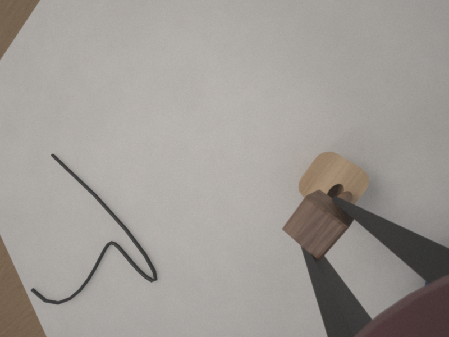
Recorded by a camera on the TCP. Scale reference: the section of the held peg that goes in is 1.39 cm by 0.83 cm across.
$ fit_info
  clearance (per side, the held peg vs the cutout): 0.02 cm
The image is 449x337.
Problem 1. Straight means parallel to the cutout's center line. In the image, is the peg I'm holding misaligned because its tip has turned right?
Yes
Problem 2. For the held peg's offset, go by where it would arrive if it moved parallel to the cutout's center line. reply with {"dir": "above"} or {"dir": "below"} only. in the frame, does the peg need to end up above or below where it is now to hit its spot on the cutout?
{"dir": "above"}
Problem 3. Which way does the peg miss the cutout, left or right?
right
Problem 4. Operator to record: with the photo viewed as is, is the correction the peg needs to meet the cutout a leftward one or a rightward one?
Leftward
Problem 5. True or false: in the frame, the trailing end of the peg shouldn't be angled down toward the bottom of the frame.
True
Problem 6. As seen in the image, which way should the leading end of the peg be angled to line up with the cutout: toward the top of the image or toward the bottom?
bottom
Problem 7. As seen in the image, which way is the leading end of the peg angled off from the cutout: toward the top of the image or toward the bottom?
top
